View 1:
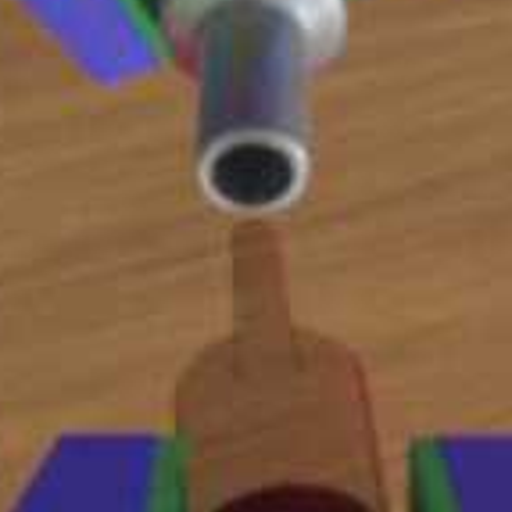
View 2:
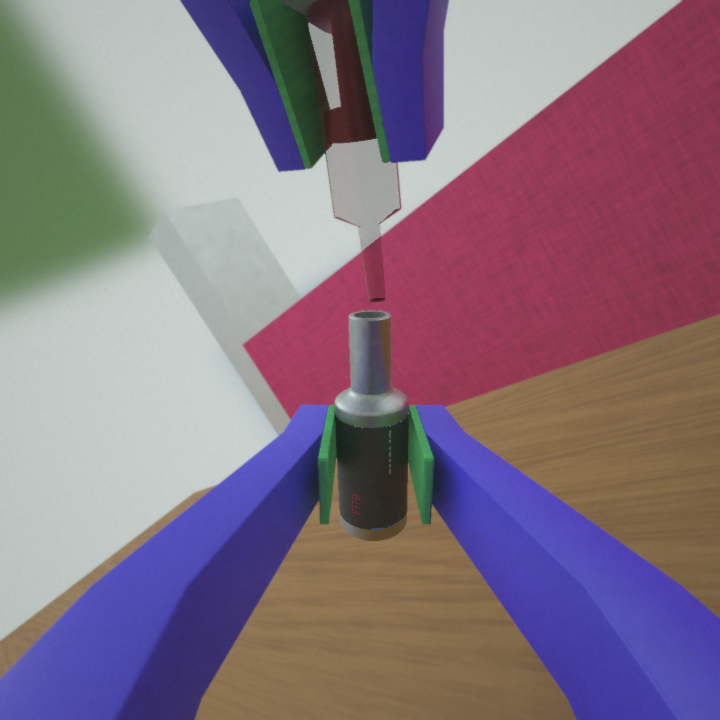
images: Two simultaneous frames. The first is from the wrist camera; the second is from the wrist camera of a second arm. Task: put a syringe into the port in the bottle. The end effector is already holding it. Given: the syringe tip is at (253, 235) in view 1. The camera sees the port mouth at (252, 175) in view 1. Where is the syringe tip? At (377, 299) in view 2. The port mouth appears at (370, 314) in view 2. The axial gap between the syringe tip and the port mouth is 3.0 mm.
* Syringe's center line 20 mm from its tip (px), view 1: (268, 373)
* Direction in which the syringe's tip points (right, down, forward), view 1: [-0.07, -0.67, 0.74]
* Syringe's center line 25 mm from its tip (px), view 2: (366, 204)
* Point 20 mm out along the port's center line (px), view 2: (368, 237)
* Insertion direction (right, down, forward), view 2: [0.02, 0.95, 0.31]
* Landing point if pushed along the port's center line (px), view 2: (377, 310)
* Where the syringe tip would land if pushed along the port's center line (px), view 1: (253, 214)
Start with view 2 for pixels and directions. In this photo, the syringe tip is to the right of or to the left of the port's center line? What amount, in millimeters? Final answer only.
2.0 mm right
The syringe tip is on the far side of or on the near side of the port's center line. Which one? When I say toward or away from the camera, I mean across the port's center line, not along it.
Far side
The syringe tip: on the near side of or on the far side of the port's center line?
Far side
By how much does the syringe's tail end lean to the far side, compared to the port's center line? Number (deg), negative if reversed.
-3
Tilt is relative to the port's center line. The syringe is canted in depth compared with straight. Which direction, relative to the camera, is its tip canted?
Away from the camera
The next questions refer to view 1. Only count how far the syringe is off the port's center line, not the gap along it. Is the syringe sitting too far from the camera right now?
Yes
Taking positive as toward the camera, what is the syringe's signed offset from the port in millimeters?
-5.4 mm
